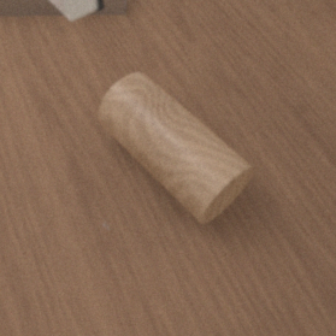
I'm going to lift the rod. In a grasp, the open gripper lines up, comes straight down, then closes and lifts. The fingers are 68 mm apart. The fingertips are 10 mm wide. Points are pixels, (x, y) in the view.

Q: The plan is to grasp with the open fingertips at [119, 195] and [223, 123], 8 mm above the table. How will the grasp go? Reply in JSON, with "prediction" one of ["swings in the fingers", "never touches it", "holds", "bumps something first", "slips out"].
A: {"prediction": "holds"}
